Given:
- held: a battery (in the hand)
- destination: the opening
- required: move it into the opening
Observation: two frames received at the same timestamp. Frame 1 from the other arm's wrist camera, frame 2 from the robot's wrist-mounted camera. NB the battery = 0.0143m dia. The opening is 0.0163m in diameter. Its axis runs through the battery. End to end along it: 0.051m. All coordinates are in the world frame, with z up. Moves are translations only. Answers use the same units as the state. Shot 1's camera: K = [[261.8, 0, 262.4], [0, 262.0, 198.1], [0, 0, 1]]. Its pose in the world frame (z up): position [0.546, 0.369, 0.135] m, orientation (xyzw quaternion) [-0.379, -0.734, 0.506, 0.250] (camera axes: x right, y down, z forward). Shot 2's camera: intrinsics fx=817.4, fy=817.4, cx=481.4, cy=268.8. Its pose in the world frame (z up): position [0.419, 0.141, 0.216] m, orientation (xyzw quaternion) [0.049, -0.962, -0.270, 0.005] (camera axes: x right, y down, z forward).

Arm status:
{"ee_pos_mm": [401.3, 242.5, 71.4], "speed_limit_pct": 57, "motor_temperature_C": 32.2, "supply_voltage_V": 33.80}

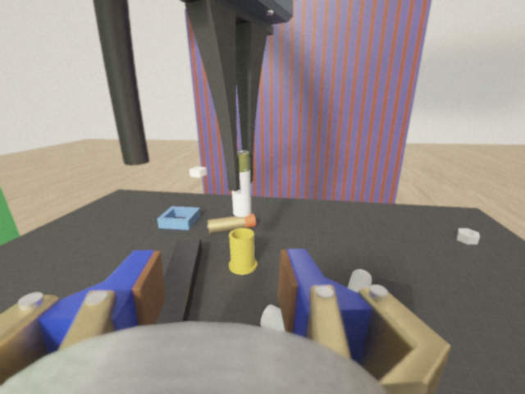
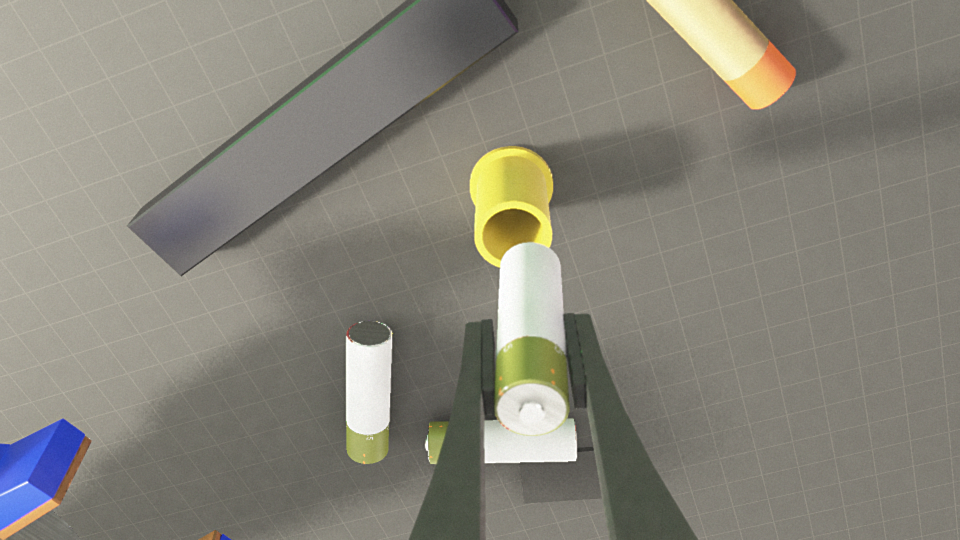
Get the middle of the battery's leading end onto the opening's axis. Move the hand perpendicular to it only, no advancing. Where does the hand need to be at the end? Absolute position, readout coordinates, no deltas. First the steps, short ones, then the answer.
Now at [401.3, 242.5, 71.4]
Move by [3.8, 1.2, 0.0]
x: 401.3 + 3.8 = 405.1
y: 242.5 + 1.2 = 243.7
z: 71.4 + 0.0 = 71.4
Answer: [405.1, 243.7, 71.4]
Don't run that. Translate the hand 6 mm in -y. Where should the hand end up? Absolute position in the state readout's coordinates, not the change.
[401.3, 236.5, 71.4]
